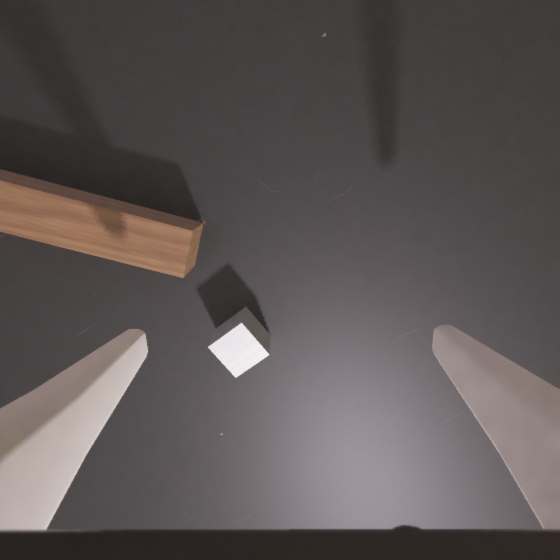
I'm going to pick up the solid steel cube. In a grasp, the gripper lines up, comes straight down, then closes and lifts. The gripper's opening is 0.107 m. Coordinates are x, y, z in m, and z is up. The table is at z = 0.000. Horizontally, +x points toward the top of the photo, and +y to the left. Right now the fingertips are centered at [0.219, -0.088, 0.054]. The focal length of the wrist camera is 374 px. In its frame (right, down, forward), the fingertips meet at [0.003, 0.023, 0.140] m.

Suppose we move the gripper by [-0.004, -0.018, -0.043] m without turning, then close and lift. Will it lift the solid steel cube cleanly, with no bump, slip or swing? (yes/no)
no

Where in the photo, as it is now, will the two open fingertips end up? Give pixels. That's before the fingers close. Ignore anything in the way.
[216, 308] and [436, 305]

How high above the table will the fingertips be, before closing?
0.010 m

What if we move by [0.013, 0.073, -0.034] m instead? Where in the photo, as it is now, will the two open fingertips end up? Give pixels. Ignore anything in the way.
[11, 280] and [245, 277]
